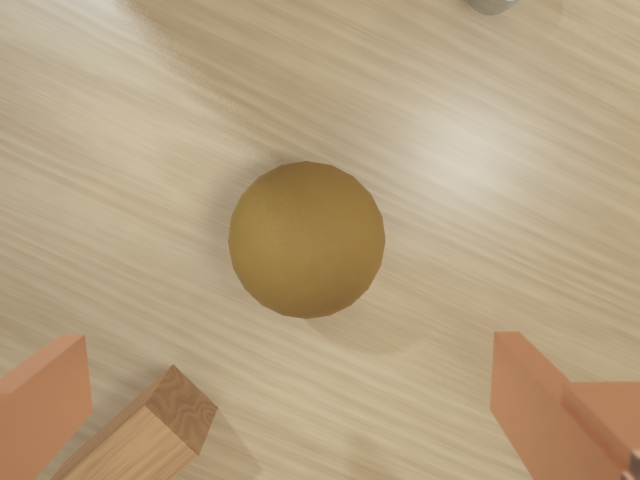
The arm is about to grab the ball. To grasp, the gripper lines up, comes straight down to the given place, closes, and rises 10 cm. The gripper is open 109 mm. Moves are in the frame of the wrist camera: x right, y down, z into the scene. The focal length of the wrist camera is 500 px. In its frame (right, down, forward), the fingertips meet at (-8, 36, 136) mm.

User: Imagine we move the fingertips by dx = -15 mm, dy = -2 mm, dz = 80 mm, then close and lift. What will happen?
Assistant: A finger catches its edge, and pushes it aside.
